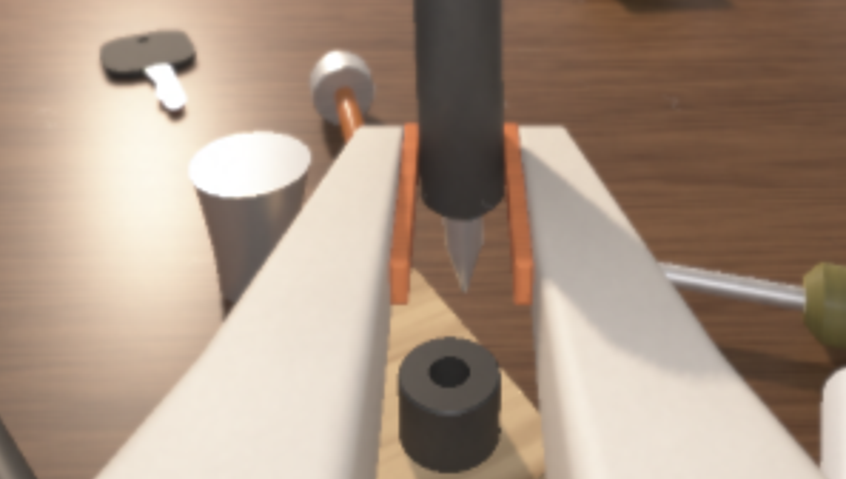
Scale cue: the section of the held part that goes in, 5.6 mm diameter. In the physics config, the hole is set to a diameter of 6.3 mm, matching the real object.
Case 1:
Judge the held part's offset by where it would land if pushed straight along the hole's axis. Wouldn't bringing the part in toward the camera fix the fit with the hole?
No
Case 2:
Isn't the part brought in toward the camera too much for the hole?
Yes
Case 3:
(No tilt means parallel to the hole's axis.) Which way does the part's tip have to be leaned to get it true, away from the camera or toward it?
Toward
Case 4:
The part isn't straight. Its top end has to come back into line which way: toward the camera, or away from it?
away
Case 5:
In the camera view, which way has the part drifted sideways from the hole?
To the right
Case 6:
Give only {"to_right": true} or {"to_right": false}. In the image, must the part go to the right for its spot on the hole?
{"to_right": false}
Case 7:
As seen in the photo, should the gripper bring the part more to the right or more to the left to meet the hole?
It should bring it more to the left.
